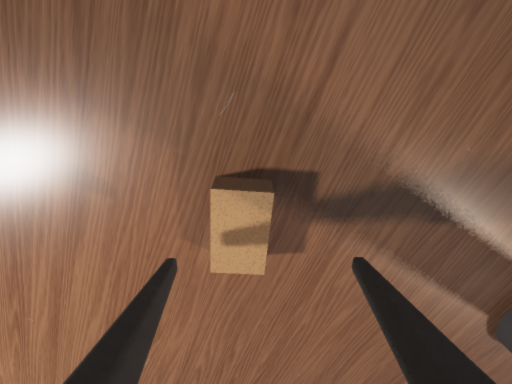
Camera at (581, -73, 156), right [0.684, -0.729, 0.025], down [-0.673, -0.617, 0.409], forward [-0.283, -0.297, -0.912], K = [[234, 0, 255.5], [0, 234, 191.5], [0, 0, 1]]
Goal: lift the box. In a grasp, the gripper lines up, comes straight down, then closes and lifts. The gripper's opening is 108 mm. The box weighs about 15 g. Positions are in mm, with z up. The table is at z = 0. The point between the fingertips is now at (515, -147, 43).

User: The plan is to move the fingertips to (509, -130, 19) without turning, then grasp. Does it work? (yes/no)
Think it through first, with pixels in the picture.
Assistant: Open fingertips: (161, 231) and (317, 231)
Their height above the table: 19 mm
Way in: clear.
The fingers overlap it by 4 mm from their tips.
Width at the pads: 39 mm
Once gripped, the pads press on it head-on.
Weight: about 15 g
Center of mass: (240, 226), 1 mm horizontally from the middle of where it's gripped
The pads can hold that.
Answer: yes
